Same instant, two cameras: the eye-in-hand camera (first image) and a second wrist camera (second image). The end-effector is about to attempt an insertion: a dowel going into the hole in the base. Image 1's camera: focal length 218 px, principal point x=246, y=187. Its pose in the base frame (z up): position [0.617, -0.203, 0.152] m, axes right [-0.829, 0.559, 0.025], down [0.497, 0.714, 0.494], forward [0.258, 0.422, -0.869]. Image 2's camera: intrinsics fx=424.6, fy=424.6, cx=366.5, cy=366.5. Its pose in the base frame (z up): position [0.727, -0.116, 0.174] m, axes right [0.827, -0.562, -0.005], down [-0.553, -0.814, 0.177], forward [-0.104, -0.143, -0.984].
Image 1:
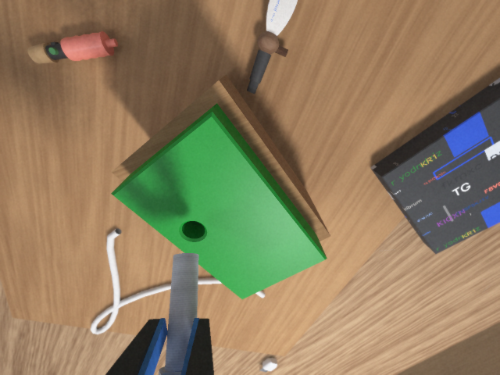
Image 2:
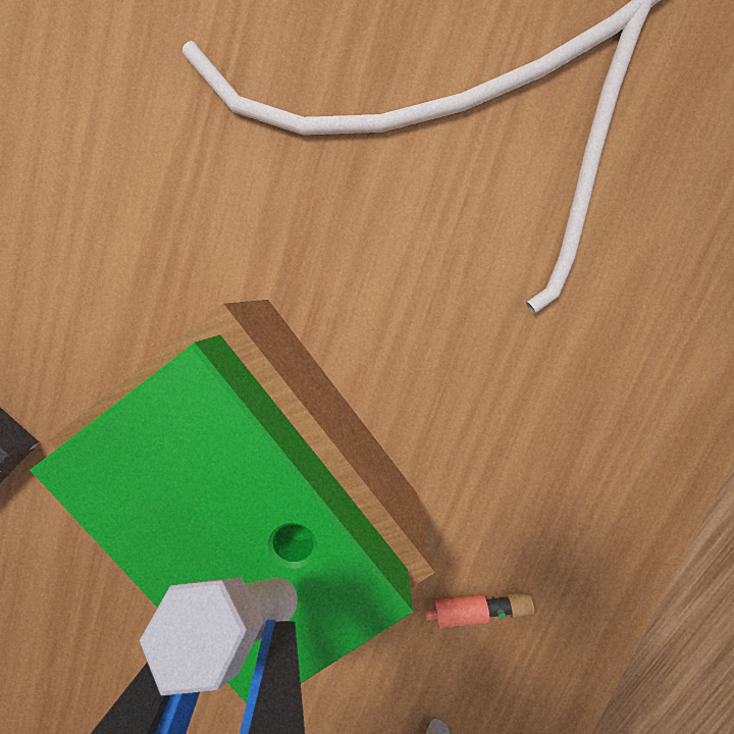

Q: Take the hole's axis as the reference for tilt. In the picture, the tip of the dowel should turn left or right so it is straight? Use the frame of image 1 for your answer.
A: right

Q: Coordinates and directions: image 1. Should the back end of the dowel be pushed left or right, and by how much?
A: Left, 13°

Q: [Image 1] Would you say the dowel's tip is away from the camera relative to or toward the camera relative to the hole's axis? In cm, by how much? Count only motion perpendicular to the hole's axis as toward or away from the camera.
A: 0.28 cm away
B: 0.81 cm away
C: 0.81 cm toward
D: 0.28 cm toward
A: D

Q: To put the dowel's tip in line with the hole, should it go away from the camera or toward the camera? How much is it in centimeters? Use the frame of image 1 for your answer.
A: away, 0.28 cm

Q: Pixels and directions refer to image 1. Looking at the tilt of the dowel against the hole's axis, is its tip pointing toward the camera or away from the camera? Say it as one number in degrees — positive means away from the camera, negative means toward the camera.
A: -32

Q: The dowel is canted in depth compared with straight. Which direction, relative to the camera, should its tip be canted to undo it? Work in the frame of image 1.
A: Away from the camera
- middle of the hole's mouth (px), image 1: x=193, y=231
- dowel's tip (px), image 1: x=186, y=255
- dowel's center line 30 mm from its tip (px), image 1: x=181, y=349
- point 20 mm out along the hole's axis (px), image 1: x=183, y=266
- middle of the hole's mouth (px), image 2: x=292, y=545
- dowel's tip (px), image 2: x=276, y=601
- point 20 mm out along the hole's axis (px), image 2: x=276, y=601
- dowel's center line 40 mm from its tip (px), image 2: x=202, y=631
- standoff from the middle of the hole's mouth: 1.69 cm
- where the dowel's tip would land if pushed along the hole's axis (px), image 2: x=289, y=555
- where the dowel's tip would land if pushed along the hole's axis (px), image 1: x=194, y=227
